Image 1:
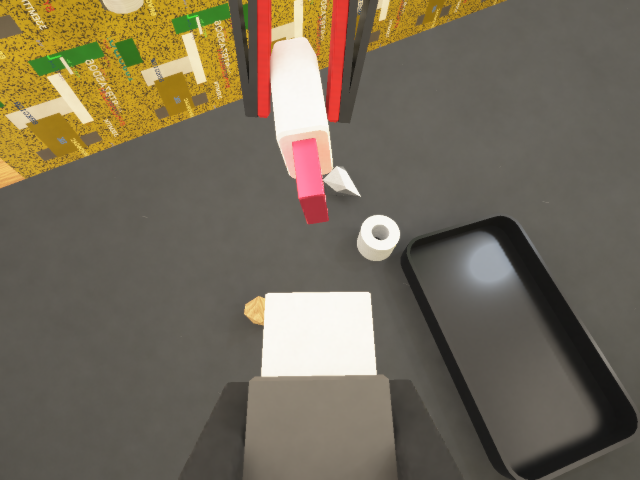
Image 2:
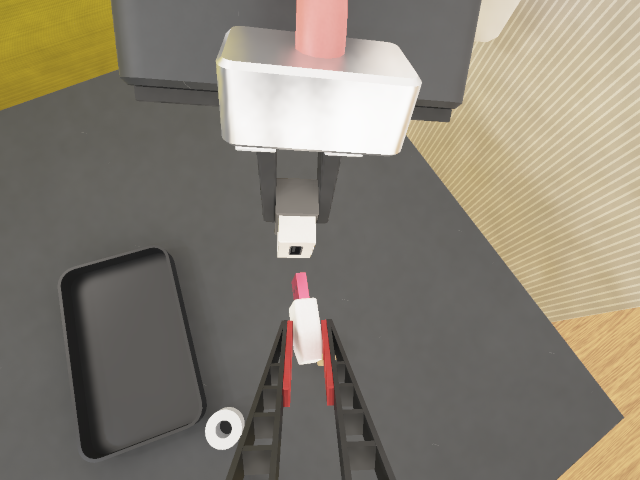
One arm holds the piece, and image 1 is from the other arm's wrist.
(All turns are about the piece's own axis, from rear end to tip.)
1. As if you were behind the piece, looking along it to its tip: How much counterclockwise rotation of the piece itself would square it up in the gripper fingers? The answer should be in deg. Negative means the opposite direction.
+11

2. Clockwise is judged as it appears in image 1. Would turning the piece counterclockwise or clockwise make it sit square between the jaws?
clockwise

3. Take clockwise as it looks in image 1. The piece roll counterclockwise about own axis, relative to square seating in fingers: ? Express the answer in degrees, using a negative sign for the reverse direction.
+11

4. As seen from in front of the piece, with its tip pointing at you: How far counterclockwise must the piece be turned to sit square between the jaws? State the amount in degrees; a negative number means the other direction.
-11

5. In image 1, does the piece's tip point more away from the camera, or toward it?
toward
